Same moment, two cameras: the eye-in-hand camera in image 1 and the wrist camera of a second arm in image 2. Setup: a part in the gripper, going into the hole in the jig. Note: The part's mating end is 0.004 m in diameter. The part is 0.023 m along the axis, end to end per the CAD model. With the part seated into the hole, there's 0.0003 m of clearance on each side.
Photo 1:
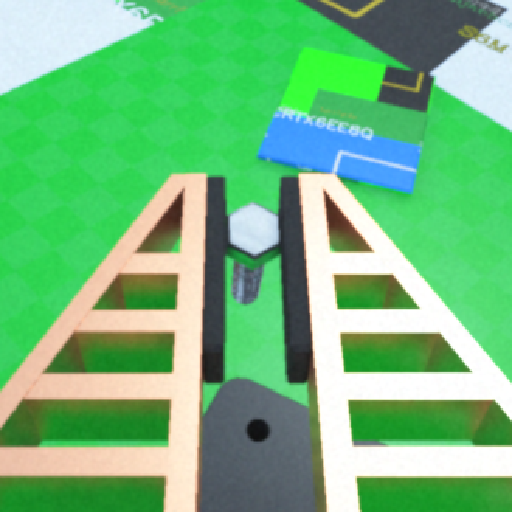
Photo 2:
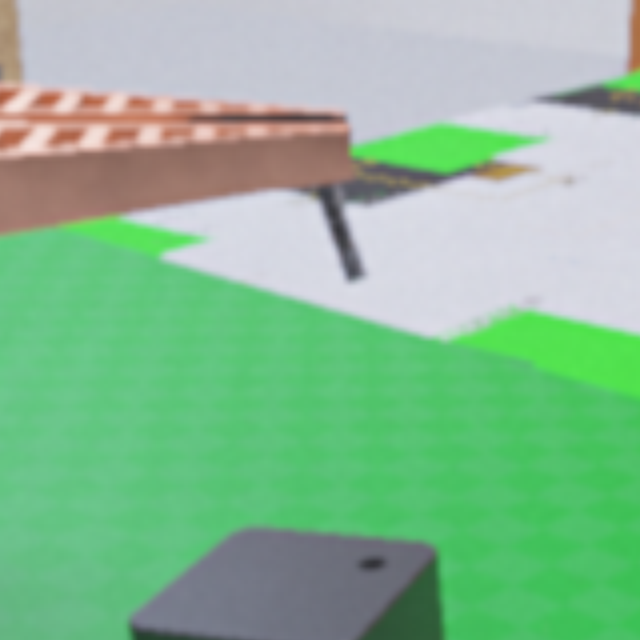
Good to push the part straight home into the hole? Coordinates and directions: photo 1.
No. Tilt the part's back end 2° to the left and 14° away from the viewer, pivoting on its tip. Move the part 3 mm to the right and 2 mm toward the viewer. Then slide it straight in.
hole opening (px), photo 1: (258, 430)
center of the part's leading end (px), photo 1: (245, 291)
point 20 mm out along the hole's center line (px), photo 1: (262, 382)
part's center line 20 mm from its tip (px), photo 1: (252, 238)
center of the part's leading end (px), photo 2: (357, 279)
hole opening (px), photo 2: (372, 563)
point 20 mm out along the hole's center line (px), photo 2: (360, 444)
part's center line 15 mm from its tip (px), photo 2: (324, 186)
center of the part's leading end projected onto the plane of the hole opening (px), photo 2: (383, 554)
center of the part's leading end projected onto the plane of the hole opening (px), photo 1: (240, 420)
